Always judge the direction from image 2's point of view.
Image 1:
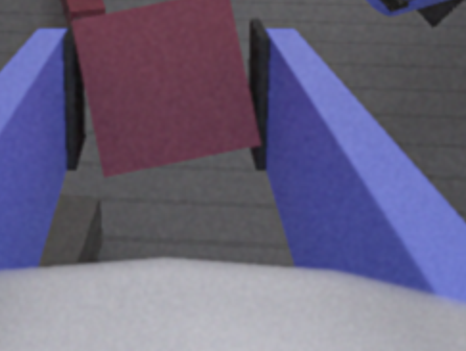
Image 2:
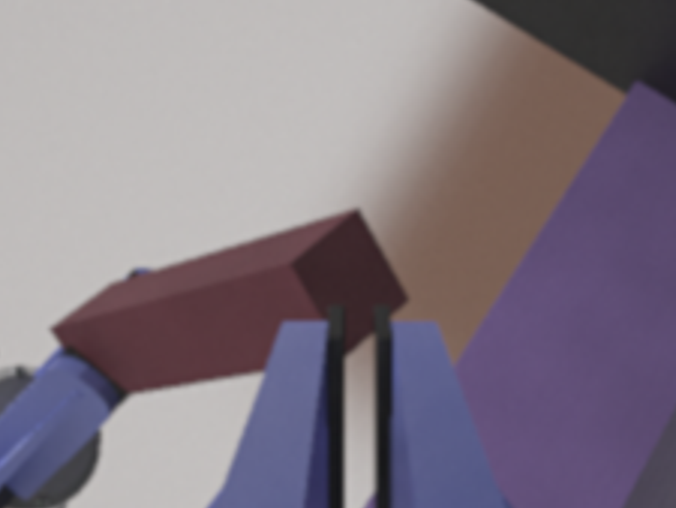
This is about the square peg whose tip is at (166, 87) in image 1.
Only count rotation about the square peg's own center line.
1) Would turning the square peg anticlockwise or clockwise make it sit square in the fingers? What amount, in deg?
Anticlockwise, 12°
